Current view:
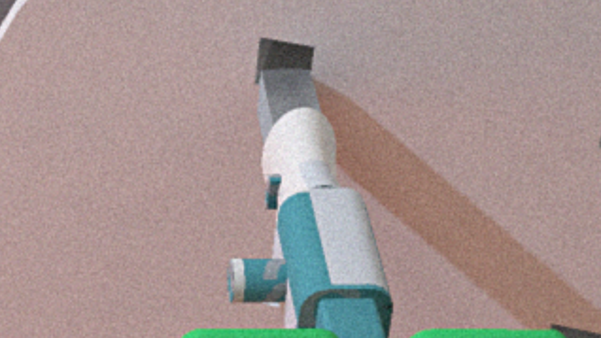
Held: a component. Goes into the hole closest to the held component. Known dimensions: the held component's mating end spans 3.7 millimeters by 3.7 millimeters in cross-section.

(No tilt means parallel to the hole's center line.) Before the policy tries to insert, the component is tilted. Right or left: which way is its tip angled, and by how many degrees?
Left, 18.5 degrees
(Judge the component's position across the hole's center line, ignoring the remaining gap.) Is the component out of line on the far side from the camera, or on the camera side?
On the far side from the camera, 1.2 mm.
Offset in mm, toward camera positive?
-1.2 mm
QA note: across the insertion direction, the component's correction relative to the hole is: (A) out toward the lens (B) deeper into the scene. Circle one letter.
A
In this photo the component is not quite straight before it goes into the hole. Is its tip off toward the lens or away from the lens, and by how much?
Away from the lens, 6.0°
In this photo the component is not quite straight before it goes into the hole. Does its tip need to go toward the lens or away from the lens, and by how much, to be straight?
Toward the lens, 6.0°
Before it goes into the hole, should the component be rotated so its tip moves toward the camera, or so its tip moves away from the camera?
It should be rotated so its tip moves toward the camera.
